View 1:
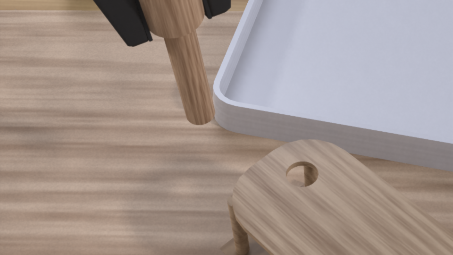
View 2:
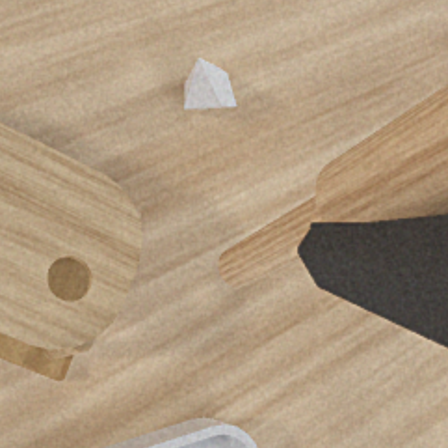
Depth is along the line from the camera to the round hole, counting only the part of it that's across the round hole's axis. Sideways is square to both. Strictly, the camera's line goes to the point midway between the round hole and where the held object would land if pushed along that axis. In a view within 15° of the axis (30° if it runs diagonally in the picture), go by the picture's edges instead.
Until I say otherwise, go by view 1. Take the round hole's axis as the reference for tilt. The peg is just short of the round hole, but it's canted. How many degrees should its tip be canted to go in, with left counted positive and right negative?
+2°
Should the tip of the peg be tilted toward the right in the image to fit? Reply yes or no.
no
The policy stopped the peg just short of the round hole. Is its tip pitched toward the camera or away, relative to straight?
Its tip is pitched away from the camera.
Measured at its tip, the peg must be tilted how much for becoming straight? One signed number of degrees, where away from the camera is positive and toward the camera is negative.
-4°
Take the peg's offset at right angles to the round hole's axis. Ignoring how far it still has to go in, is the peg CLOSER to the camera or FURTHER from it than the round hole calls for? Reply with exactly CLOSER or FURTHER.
FURTHER
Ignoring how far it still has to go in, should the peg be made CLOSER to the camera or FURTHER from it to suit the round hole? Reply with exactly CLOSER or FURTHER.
CLOSER
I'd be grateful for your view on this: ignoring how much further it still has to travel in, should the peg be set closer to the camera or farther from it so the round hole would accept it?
closer
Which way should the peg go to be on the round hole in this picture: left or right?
right
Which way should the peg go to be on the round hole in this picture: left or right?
right
